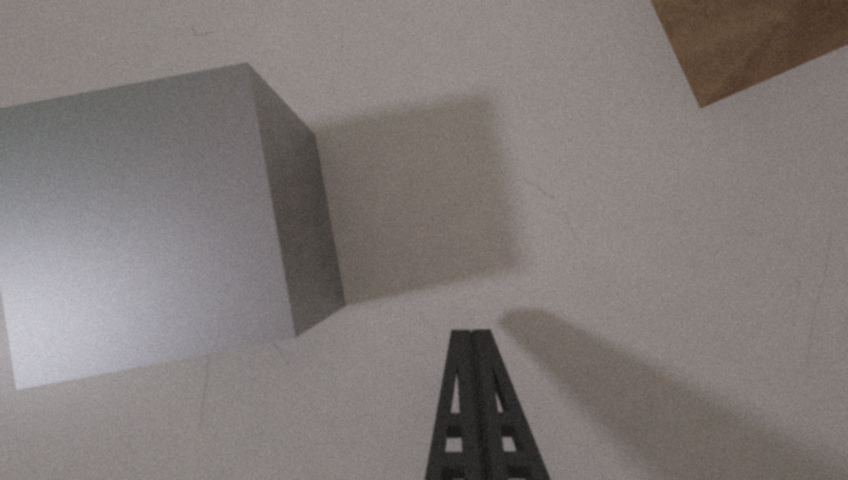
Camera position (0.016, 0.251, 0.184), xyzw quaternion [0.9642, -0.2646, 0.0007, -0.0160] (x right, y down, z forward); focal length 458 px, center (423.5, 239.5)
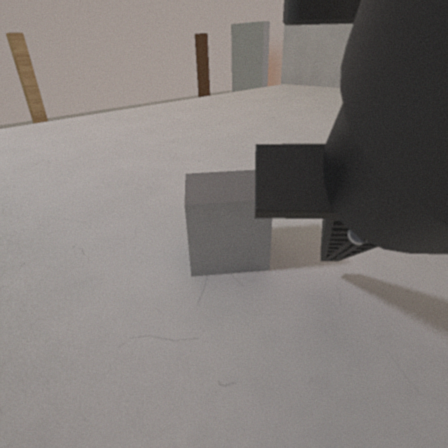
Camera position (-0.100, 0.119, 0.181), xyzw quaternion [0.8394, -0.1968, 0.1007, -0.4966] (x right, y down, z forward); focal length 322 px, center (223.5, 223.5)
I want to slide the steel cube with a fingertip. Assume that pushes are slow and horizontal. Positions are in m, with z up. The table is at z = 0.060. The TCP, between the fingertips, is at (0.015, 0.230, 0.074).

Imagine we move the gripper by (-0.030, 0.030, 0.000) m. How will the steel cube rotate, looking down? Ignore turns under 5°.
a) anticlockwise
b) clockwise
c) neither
b

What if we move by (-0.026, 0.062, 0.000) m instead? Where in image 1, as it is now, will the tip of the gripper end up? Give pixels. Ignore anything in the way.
(246, 166)

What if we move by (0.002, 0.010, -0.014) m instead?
(454, 290)

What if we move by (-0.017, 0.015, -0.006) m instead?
(379, 316)

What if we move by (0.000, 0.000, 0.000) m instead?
(469, 335)
